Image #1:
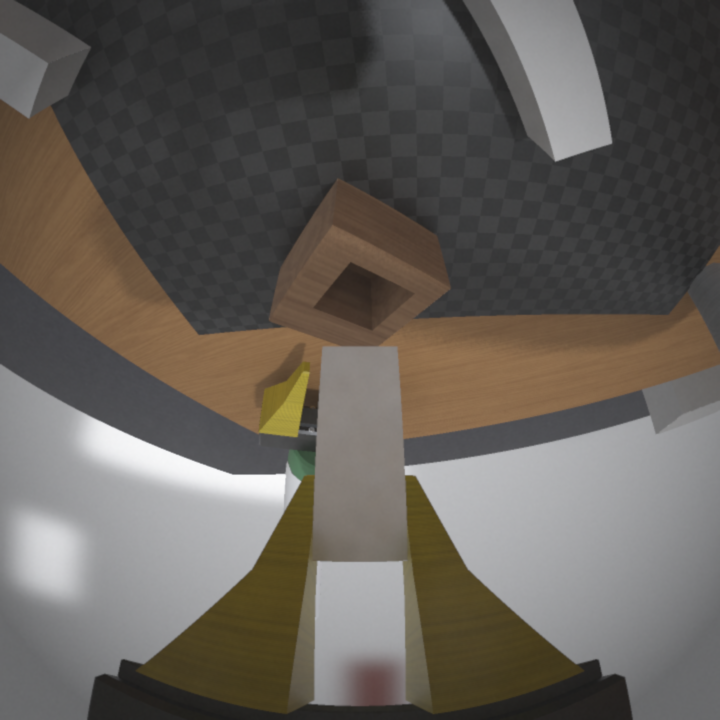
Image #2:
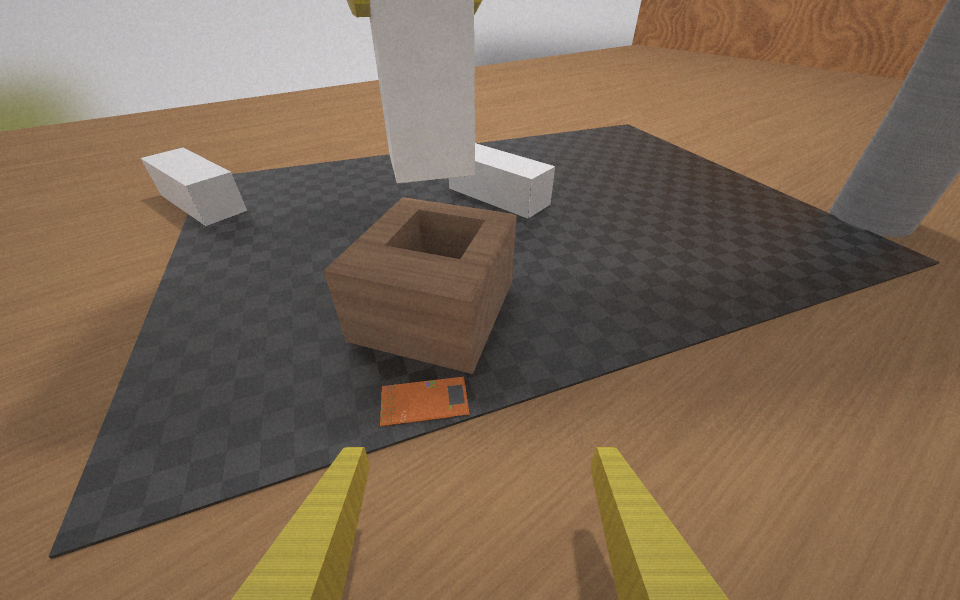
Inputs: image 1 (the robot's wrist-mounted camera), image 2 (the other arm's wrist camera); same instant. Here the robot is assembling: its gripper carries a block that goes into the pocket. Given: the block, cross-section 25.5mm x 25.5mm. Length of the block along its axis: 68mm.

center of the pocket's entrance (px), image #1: (362, 300)
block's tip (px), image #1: (359, 365)
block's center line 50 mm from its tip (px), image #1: (359, 502)
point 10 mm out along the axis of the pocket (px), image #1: (362, 319)
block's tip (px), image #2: (430, 164)
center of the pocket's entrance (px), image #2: (437, 232)
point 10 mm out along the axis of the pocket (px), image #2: (435, 209)
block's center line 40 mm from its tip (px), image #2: (418, 23)
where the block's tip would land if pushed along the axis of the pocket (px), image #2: (436, 237)
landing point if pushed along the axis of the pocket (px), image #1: (359, 306)
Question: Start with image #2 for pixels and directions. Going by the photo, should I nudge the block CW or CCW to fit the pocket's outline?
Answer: Nudge it 33° CW.
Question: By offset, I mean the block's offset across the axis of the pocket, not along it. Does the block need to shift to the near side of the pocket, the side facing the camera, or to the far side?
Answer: far
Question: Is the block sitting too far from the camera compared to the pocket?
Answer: No
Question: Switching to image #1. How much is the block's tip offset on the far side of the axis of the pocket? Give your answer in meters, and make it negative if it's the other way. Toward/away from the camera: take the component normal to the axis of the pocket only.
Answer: 0.0038
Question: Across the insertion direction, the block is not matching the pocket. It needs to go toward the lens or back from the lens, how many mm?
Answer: Toward the lens, 3.8 mm.
